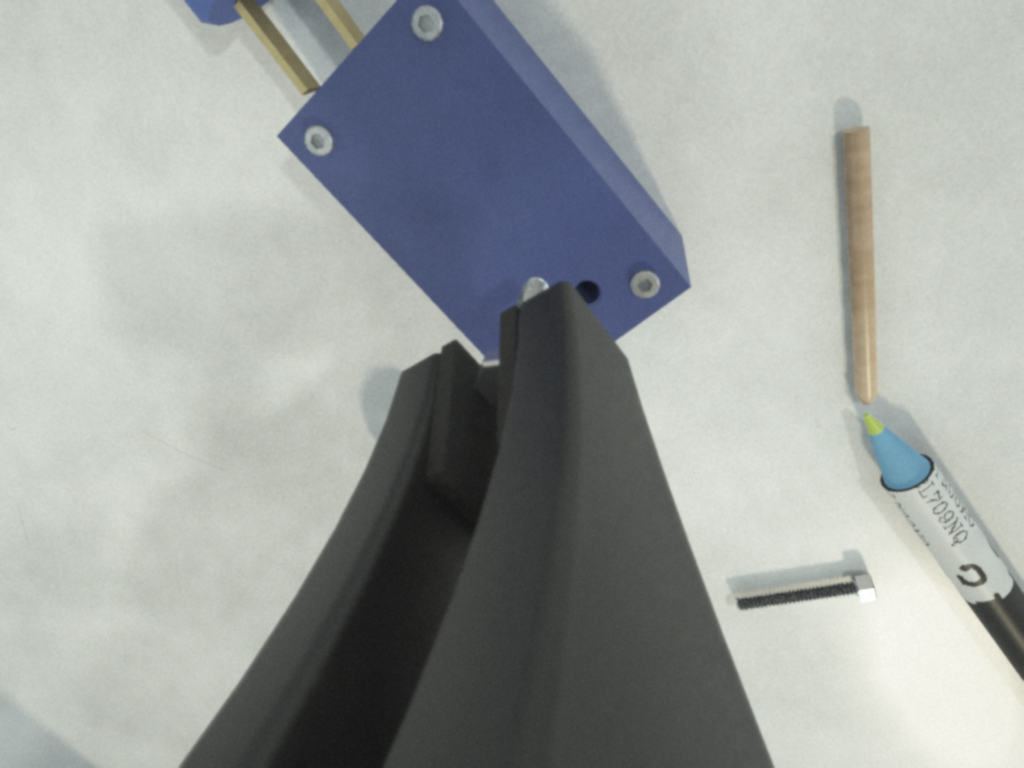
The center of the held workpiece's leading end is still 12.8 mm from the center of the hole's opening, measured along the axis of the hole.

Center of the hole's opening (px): [586, 293]
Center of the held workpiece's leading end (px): [536, 288]
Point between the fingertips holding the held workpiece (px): [513, 364]
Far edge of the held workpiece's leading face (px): [533, 299]
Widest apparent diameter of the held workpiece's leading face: 25 px
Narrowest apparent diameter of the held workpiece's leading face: 23 px
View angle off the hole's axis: 21°
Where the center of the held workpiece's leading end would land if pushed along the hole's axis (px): [545, 262]
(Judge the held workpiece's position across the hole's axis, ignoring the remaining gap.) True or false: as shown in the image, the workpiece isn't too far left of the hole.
False
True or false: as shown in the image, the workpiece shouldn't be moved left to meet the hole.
True
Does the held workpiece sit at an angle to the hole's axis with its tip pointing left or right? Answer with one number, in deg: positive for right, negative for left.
0
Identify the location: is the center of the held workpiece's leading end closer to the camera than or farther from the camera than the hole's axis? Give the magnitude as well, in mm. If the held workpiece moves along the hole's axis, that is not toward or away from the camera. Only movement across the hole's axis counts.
Closer, 3.5 mm
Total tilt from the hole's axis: 0°
